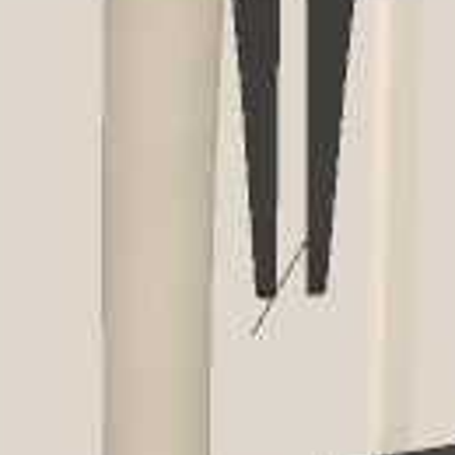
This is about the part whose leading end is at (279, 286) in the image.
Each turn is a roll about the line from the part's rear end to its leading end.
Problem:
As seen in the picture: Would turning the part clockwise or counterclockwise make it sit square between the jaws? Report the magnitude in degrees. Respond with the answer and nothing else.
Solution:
30° counterclockwise

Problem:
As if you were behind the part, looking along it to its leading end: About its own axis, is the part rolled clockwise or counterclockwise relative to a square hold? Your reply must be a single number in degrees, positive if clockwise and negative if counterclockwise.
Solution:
-30
